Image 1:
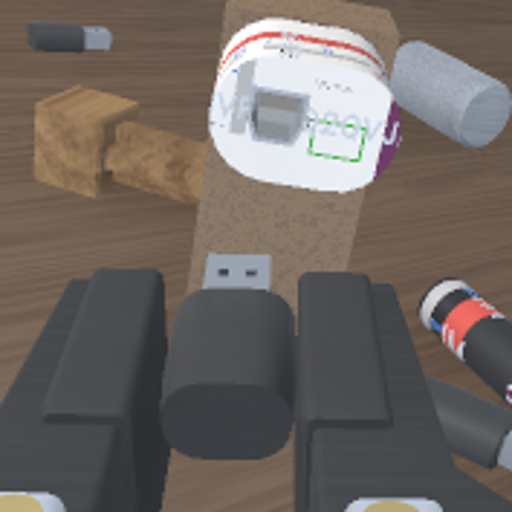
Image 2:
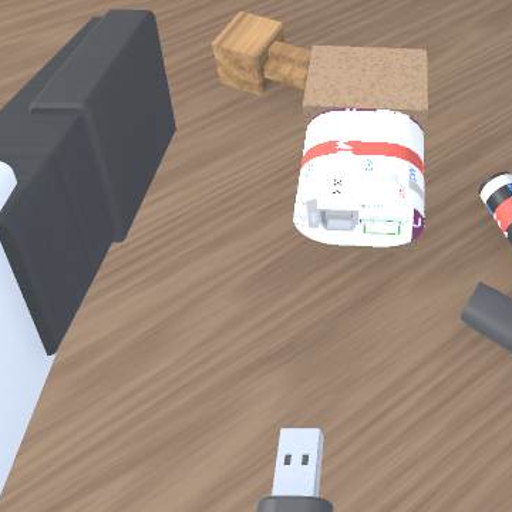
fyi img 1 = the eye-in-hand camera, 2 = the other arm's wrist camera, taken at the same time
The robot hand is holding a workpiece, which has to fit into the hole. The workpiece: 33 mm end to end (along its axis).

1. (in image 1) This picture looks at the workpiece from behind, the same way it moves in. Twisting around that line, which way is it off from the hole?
Counterclockwise.
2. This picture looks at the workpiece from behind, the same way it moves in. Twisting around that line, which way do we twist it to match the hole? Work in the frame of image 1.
Clockwise.
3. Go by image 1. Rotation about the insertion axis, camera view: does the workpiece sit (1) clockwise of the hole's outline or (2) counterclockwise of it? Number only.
2
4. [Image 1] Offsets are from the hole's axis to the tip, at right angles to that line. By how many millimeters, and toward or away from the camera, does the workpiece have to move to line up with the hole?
7.4 mm toward the camera.
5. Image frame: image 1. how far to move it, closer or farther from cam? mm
closer, 7.4 mm
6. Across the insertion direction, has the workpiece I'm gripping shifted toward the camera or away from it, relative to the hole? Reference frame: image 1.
It has shifted away from the camera.
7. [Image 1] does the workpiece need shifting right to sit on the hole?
yes
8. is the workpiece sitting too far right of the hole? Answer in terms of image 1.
no
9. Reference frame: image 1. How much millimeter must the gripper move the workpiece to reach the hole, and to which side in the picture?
4.1 mm to the right
